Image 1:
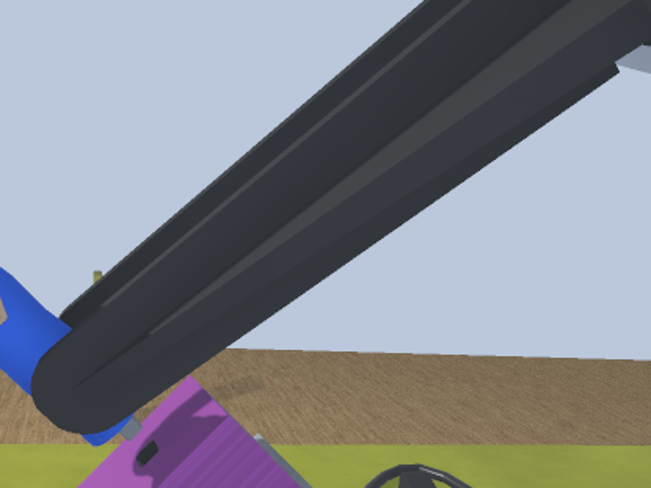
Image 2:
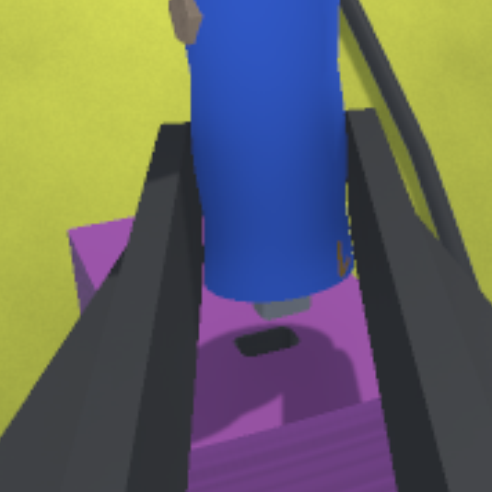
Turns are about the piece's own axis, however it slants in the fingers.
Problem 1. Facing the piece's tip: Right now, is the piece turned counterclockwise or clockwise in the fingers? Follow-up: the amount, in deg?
22° clockwise
